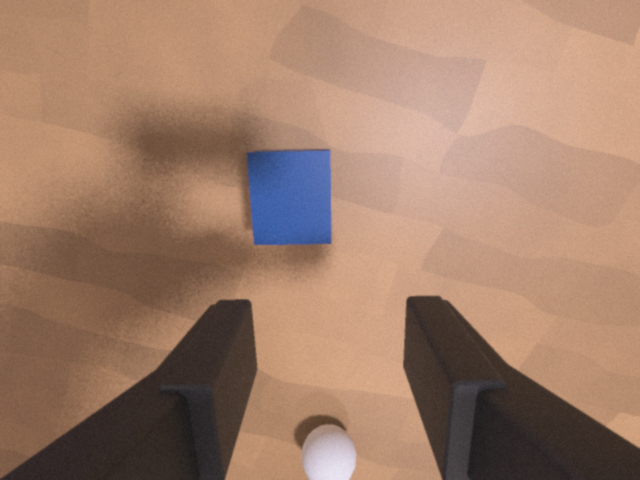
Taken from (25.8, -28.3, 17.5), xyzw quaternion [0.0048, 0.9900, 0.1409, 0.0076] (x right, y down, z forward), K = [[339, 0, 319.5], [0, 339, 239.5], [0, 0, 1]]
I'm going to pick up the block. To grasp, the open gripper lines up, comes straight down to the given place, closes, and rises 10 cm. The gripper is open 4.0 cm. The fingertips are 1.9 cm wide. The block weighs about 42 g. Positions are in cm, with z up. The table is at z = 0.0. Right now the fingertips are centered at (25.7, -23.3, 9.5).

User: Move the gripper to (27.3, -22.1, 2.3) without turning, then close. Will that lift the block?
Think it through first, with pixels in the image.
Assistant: Open fingertips: (252, 276) and (335, 274)
Their height above the table: 2.3 cm
Way in: clear.
Between the pads: nothing. They close 0.9 cm to the side of it.
Answer: No

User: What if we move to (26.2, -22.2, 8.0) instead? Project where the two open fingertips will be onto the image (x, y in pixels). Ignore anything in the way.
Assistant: (250, 338) and (375, 336)

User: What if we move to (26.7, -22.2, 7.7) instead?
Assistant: (239, 333) and (360, 331)

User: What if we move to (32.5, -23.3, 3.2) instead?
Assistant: (133, 259) and (221, 257)

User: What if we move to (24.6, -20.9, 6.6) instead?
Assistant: (304, 348) and (413, 346)
